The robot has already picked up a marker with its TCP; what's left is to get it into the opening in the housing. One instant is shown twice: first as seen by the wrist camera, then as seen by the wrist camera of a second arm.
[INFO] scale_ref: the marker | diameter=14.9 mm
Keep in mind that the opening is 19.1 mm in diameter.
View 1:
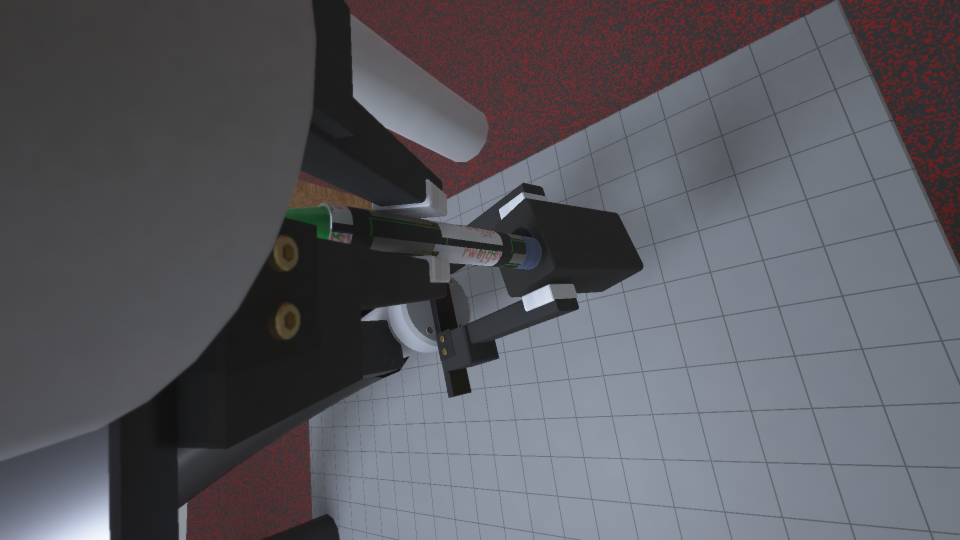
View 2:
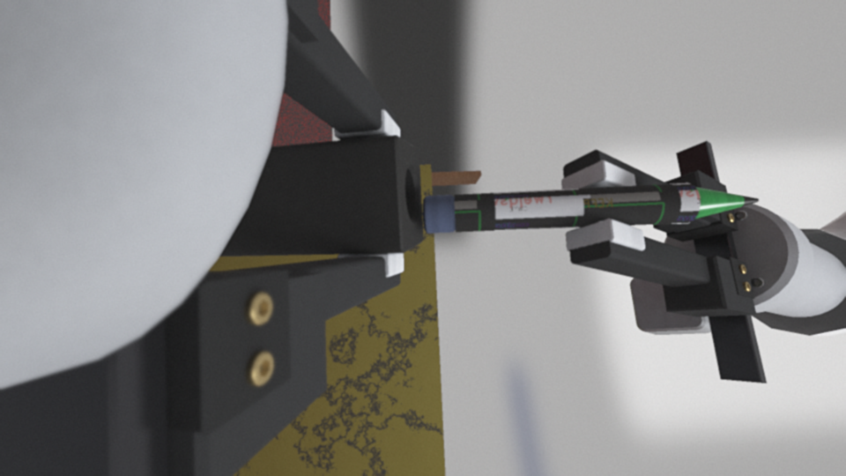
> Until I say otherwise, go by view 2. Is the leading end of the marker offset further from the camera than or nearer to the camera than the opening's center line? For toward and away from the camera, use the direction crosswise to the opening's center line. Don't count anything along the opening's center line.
Further
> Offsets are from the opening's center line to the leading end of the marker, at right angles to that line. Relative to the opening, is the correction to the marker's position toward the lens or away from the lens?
Toward the lens
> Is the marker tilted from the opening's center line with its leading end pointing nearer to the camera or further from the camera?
Nearer
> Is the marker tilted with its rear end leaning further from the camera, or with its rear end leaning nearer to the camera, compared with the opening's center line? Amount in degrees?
Further, 6°
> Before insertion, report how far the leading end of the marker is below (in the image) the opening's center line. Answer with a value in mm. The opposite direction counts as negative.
8.2
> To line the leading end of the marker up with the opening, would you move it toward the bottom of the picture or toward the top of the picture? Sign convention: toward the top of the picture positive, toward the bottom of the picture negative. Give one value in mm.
8.2
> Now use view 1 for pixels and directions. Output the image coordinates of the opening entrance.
[518, 246]
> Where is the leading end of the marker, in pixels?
[530, 253]
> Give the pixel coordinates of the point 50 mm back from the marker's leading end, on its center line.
[447, 243]
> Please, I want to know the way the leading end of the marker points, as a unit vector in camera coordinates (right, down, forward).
[0.72, 0.05, 0.70]
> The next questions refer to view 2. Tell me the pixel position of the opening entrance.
[412, 194]
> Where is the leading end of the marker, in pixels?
[424, 214]
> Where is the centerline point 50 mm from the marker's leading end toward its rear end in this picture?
[554, 209]
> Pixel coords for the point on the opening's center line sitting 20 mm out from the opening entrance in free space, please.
[466, 191]
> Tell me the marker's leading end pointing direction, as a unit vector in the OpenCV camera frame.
[-0.99, 0.04, 0.10]
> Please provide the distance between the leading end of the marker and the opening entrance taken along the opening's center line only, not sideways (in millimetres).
2.5 mm
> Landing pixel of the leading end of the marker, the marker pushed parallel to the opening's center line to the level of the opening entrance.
[418, 215]
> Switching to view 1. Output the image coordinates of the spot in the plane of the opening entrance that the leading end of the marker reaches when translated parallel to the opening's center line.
[534, 253]
